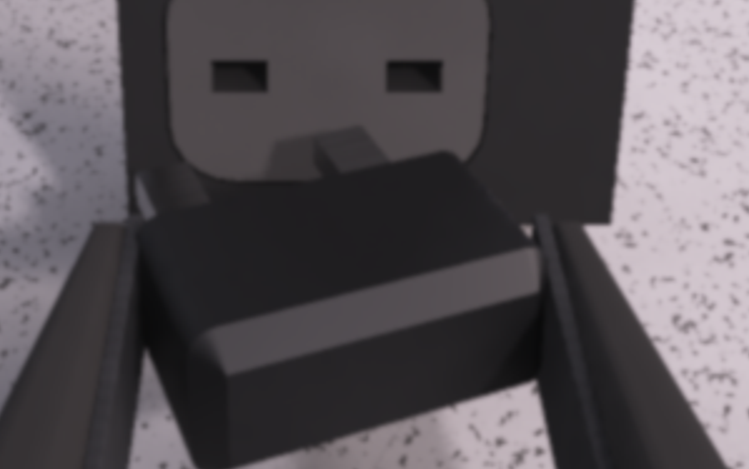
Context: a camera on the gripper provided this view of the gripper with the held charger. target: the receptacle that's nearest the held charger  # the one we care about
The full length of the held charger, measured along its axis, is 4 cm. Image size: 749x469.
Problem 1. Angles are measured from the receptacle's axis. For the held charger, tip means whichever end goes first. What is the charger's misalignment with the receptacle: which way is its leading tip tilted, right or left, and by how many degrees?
Left, 20.6 degrees
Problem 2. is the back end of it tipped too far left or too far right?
right
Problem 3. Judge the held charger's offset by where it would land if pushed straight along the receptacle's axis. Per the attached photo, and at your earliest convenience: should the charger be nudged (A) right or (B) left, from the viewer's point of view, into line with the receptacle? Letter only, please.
A
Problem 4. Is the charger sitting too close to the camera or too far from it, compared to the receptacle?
Too far
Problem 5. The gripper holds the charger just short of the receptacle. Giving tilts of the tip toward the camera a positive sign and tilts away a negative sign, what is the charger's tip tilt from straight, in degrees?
-4.3°
